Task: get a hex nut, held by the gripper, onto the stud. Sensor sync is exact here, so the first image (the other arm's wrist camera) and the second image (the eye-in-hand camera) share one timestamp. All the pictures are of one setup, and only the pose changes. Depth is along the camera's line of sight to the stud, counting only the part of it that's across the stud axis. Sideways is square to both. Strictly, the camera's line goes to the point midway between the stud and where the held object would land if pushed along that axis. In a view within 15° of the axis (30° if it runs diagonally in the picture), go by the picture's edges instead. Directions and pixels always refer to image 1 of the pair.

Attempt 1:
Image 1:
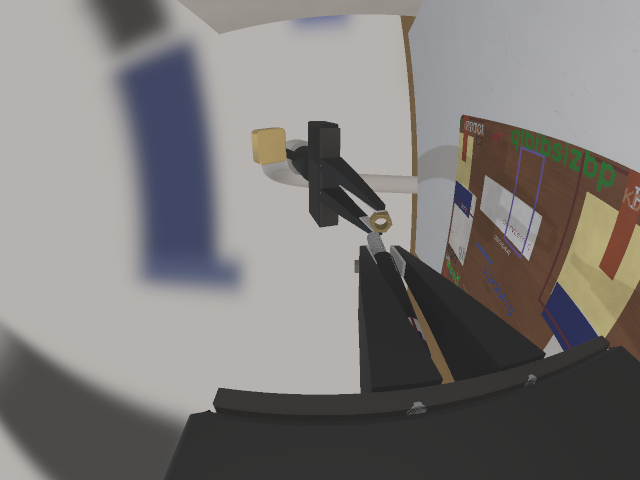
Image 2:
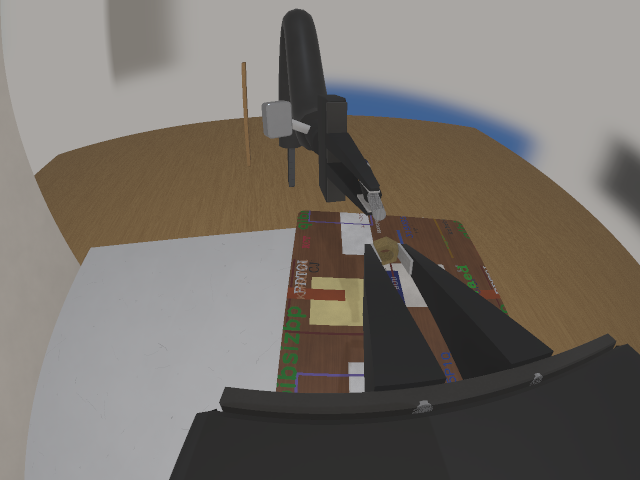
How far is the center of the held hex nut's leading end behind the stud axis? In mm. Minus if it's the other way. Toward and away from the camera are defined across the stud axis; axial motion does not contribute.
5.0

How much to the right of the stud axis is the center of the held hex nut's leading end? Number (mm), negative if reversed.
9.4

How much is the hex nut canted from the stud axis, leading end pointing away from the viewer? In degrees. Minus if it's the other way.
2
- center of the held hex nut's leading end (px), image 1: (381, 224)
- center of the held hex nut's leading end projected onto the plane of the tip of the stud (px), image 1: (387, 237)

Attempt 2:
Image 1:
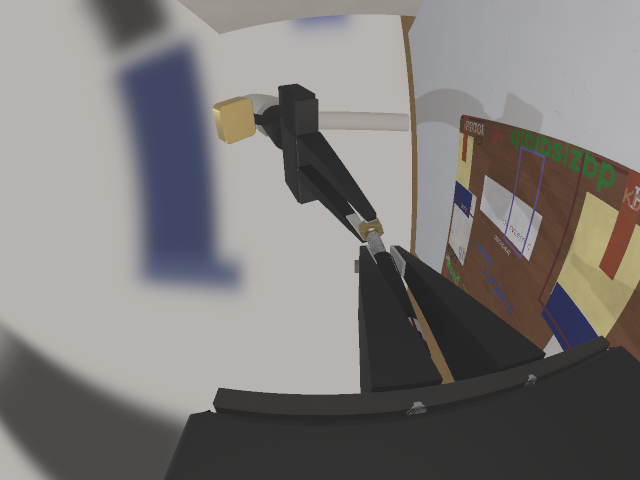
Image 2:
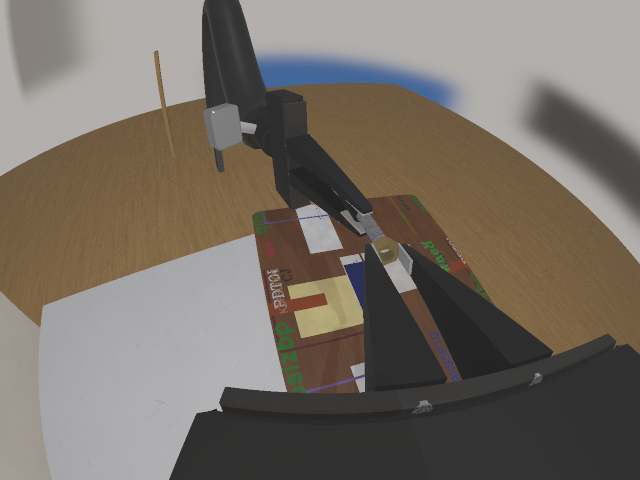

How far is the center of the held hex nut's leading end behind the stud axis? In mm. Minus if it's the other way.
0.0

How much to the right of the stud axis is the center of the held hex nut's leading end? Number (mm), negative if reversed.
0.0

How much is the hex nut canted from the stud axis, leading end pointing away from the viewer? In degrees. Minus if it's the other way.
16
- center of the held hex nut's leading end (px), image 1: (372, 233)
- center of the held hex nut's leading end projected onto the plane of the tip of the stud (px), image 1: (373, 237)

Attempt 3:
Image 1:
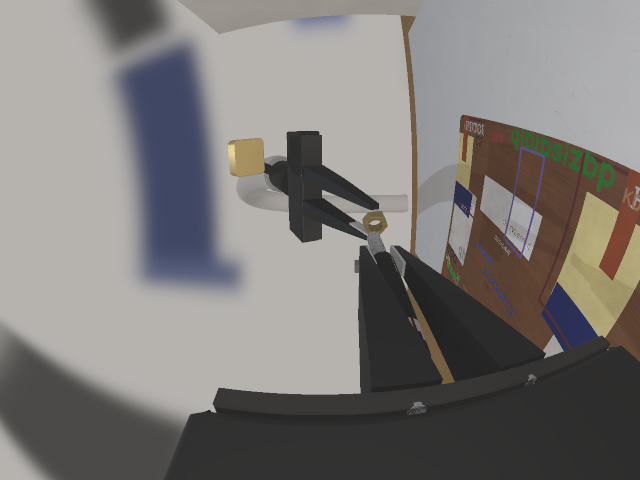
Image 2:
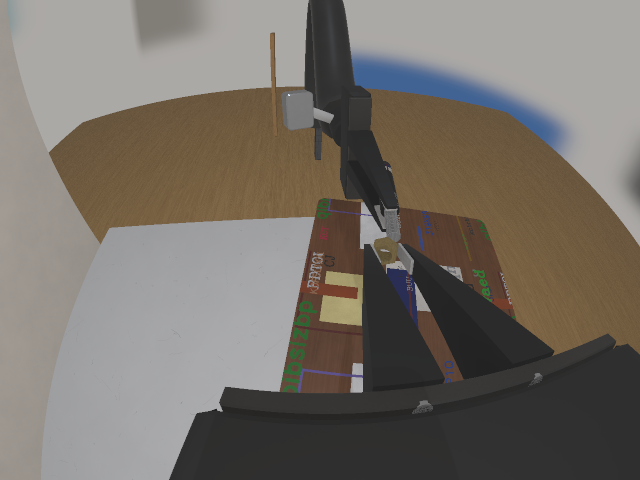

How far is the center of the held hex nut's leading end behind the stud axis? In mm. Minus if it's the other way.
-4.0

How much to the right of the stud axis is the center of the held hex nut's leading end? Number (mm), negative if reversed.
4.5

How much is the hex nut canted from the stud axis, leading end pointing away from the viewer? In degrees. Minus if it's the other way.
10
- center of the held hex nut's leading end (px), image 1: (375, 226)
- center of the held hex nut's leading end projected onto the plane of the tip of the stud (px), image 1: (377, 230)
